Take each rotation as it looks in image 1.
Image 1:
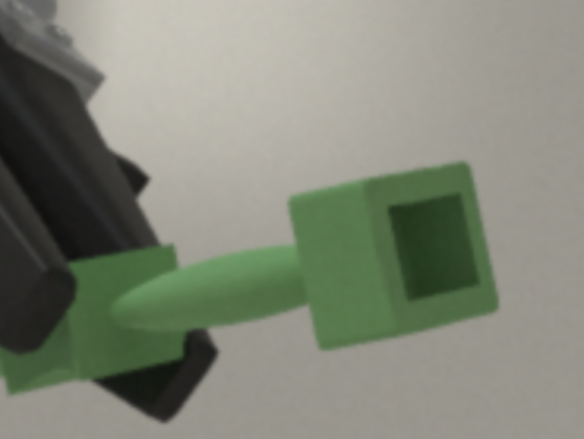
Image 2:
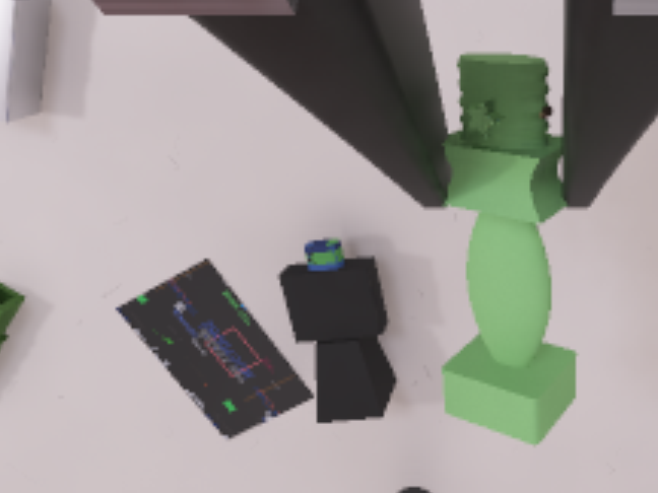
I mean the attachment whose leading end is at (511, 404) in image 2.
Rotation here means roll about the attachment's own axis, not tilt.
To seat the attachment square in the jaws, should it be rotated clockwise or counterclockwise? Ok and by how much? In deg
clockwise, 27.2 degrees
